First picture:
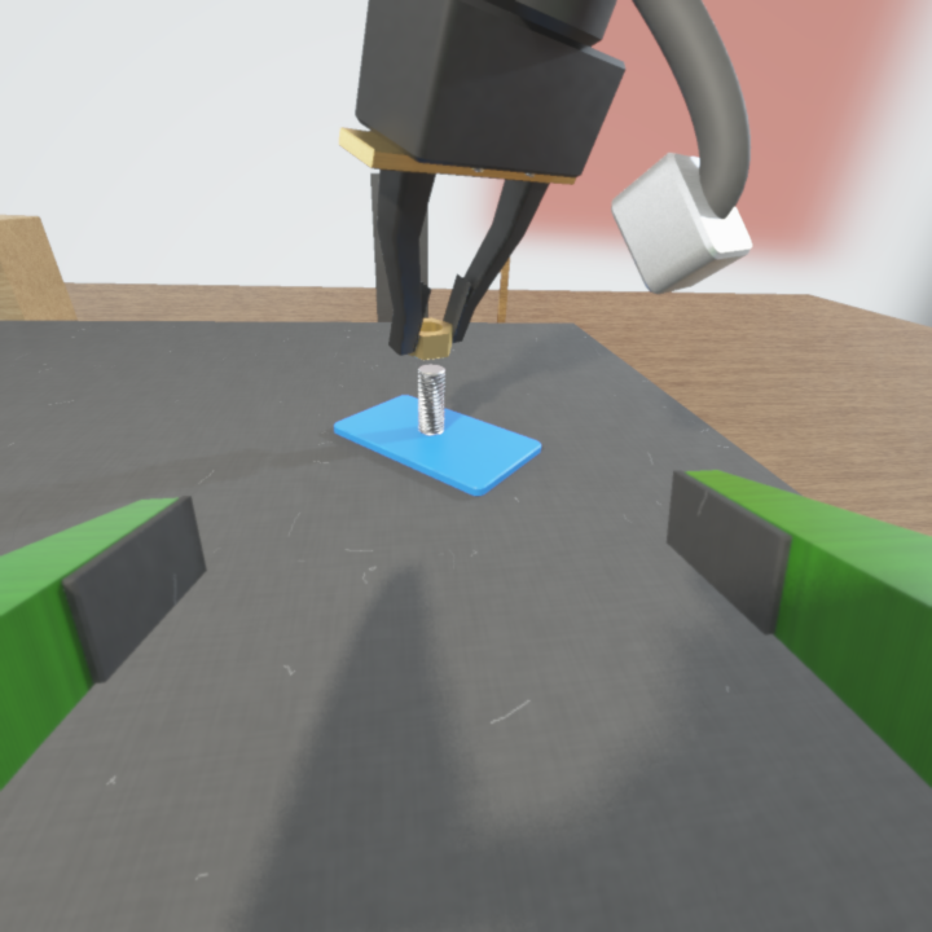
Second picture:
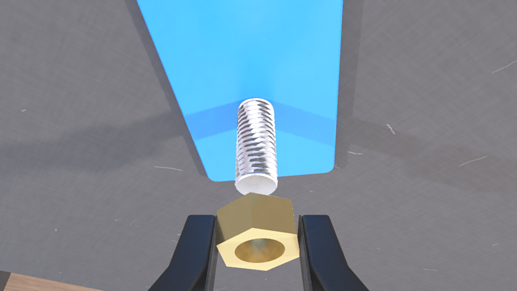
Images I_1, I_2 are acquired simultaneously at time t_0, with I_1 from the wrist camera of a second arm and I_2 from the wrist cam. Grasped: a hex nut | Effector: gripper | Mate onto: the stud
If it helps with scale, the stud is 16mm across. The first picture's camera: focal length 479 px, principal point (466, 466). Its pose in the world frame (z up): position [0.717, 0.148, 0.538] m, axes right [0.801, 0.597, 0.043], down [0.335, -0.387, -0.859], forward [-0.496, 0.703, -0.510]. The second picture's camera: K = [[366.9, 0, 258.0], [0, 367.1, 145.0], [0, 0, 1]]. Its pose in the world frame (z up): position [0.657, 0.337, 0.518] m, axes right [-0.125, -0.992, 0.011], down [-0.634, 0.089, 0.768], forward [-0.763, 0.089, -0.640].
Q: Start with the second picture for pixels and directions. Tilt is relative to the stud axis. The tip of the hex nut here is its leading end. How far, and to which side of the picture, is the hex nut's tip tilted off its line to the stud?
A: 3° to the left
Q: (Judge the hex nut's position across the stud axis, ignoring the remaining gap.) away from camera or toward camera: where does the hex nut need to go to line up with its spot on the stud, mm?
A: toward camera, 3.3 mm
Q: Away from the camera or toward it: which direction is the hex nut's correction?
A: Toward the camera.
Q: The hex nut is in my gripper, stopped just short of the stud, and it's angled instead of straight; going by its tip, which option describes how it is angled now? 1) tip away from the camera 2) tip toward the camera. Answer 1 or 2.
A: 1
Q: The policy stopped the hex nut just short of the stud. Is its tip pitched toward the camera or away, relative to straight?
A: Its tip is pitched away from the camera.
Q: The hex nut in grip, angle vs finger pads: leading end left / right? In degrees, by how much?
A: 4° left
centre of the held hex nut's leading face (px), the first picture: (427, 350)
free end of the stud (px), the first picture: (431, 368)
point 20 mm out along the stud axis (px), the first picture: (431, 334)
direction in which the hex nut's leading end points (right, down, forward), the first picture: [-0.06, 0.81, 0.58]
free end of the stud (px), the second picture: (256, 186)
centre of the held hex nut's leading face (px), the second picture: (257, 215)
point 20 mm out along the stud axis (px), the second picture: (256, 237)
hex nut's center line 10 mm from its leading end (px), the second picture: (259, 241)
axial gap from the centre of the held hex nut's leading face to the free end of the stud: 1.02 cm
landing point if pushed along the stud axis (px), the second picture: (257, 191)
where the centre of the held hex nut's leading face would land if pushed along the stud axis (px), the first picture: (427, 367)
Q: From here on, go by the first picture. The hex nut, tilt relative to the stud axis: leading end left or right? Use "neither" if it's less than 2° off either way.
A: neither
